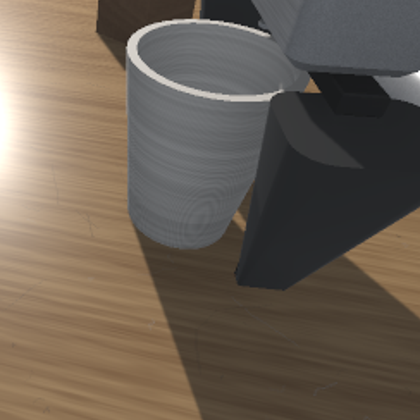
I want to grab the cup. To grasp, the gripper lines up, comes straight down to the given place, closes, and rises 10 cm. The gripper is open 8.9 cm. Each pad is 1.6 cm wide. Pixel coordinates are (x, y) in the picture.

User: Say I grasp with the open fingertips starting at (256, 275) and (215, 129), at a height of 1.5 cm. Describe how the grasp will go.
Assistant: It's held firmly, and lifts cleanly.
